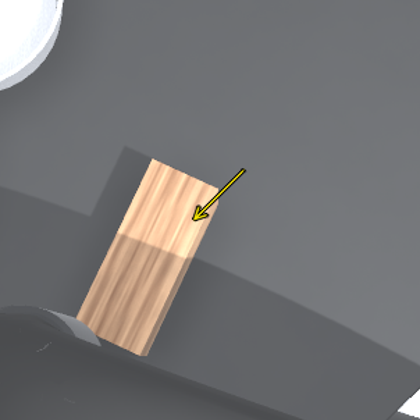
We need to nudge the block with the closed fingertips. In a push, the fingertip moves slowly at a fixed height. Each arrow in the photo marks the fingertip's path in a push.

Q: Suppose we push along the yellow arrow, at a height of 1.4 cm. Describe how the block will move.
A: It slides along with almost no turn.
